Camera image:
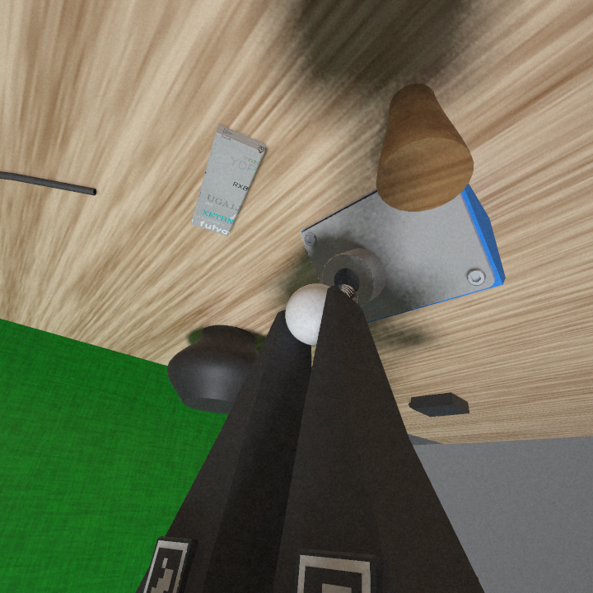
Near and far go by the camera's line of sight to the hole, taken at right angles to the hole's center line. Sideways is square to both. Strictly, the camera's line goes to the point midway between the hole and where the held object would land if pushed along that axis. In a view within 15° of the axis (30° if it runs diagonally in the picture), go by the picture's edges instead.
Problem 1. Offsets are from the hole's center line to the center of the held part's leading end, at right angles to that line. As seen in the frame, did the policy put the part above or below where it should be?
Below
